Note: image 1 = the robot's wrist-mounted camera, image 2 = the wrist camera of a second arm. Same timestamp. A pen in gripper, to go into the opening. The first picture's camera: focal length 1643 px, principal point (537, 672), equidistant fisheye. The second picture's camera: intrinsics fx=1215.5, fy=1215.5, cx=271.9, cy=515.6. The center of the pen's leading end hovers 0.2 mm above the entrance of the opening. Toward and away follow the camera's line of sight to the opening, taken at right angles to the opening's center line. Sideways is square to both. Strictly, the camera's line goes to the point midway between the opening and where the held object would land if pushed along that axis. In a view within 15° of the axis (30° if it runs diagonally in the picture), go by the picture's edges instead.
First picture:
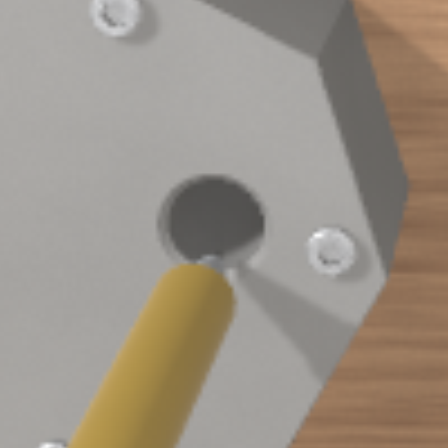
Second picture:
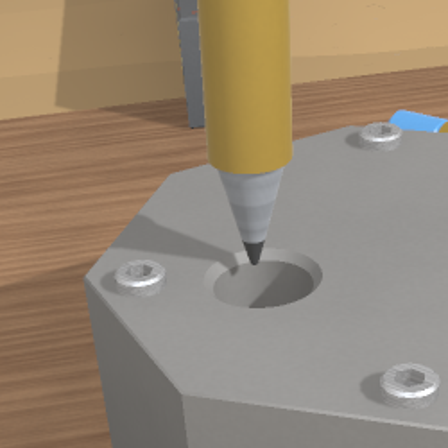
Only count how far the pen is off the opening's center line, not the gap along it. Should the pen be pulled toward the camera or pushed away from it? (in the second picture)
pulled

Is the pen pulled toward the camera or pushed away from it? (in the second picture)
pushed

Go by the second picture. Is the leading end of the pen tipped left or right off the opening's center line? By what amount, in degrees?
left, 1.4°

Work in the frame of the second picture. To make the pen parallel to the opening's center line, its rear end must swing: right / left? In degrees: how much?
left, 1.4°

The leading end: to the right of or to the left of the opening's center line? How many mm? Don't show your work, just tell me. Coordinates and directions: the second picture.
left, 1.0 mm

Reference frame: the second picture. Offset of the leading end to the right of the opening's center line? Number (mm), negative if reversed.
-1.0
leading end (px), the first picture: (218, 254)
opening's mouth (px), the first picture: (214, 228)
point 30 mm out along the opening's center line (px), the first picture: (168, 324)
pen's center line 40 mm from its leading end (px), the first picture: (148, 395)
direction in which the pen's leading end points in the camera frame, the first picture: [0.04, -0.62, 0.79]
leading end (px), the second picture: (254, 263)
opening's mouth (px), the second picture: (262, 277)
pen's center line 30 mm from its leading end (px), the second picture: (244, 36)
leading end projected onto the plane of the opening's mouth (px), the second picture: (254, 264)
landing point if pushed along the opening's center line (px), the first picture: (219, 254)
